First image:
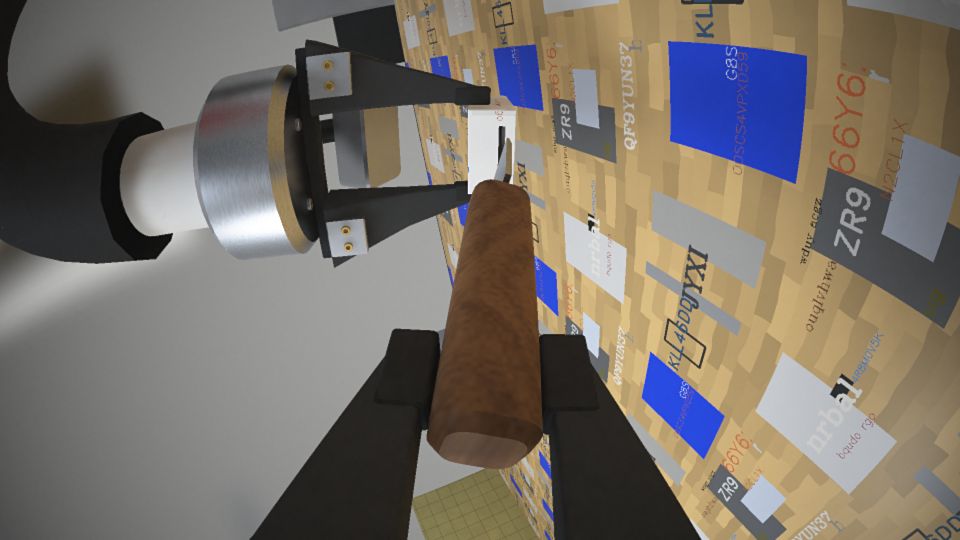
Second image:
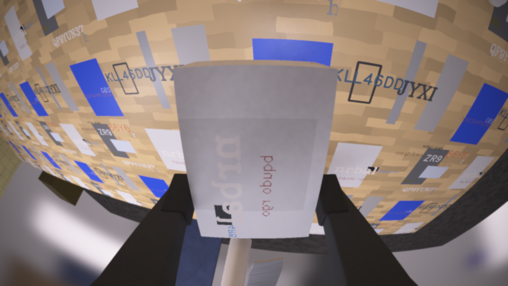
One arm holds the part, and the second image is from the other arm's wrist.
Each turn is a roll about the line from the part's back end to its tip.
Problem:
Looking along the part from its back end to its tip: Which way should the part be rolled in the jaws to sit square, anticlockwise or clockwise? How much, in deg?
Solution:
14.5 degrees anticlockwise

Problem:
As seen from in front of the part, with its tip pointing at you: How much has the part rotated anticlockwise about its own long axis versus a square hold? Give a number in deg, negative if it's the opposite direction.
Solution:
+14.5

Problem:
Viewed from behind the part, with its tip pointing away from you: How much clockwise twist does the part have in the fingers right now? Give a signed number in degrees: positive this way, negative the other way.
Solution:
+14.5

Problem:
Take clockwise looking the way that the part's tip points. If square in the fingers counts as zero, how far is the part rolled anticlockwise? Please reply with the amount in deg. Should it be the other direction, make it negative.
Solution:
-14.5
